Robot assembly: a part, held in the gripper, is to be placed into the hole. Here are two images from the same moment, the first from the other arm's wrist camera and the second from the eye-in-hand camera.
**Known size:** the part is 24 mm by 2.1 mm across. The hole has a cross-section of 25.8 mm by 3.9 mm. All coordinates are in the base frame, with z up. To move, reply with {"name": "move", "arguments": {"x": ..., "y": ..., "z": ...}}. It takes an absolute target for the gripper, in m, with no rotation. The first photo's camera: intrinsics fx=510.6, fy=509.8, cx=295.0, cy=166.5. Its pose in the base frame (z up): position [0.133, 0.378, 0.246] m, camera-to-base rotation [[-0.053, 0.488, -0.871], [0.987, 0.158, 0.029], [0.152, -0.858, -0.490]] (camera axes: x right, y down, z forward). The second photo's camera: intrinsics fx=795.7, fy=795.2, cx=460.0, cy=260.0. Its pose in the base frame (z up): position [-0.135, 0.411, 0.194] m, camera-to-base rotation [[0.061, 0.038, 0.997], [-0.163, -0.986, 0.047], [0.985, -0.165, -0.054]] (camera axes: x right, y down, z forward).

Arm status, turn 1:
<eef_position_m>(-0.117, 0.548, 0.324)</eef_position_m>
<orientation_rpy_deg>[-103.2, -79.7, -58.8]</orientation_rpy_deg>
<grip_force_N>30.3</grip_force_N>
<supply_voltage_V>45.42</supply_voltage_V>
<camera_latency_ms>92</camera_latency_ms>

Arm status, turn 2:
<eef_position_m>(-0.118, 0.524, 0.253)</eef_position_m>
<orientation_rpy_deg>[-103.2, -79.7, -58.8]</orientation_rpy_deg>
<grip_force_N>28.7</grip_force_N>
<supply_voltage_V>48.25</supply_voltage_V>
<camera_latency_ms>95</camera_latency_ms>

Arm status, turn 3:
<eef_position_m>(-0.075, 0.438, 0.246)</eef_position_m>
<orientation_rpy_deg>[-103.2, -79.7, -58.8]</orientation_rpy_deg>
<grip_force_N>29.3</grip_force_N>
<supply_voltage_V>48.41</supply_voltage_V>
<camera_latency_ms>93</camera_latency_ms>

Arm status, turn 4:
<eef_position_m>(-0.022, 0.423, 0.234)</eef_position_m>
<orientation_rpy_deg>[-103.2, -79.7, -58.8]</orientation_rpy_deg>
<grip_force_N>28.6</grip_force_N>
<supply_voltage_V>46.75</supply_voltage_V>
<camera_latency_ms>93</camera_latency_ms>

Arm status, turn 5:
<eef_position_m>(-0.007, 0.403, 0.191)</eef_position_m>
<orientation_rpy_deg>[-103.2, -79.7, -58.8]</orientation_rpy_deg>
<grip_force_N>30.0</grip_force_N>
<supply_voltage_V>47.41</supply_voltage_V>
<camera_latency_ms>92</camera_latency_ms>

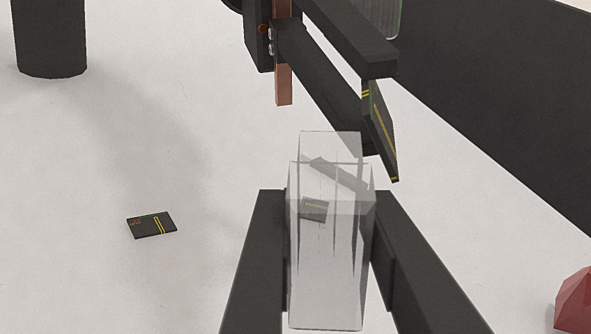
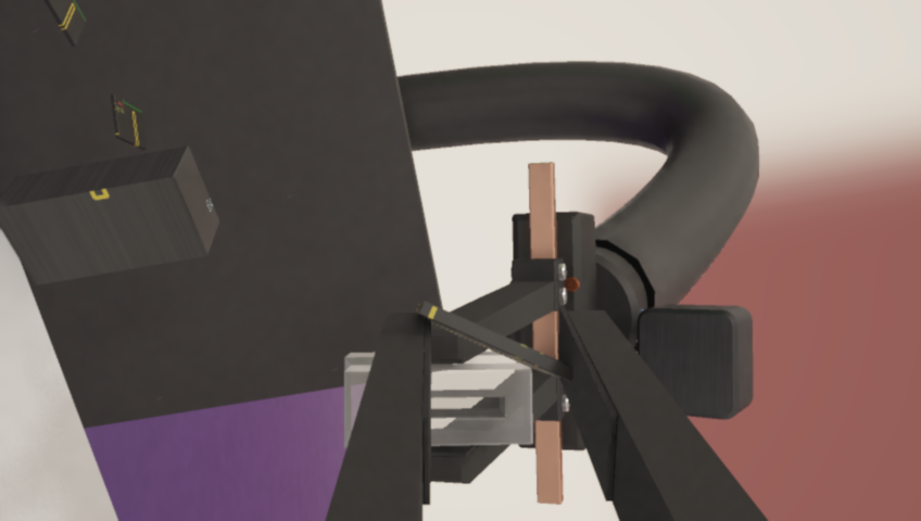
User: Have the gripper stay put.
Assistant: {"name": "move", "arguments": {"x": -0.007, "y": 0.403, "z": 0.191}}
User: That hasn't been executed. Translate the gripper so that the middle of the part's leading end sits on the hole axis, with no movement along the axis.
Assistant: {"name": "move", "arguments": {"x": -0.008, "y": 0.390, "z": 0.182}}
